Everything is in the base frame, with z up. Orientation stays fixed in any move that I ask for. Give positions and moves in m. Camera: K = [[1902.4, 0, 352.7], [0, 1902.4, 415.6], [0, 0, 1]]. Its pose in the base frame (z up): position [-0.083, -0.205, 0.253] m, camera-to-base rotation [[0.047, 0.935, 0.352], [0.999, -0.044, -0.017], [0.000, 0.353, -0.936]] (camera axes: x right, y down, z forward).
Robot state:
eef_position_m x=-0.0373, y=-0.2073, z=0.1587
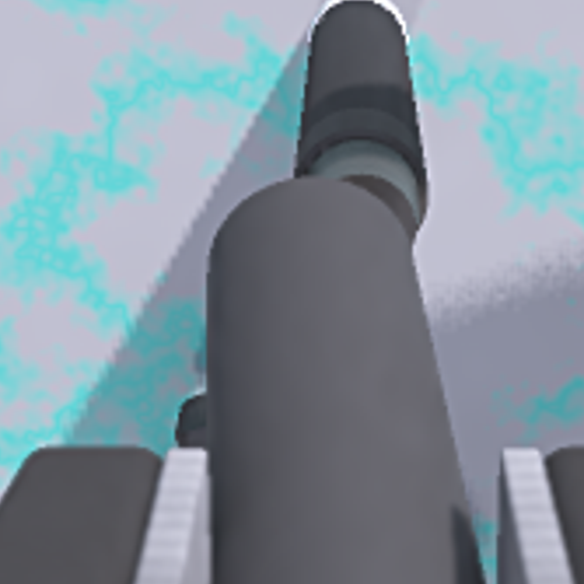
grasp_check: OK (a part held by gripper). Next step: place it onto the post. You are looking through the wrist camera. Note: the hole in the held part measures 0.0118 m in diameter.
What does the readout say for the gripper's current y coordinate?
-0.2073 m
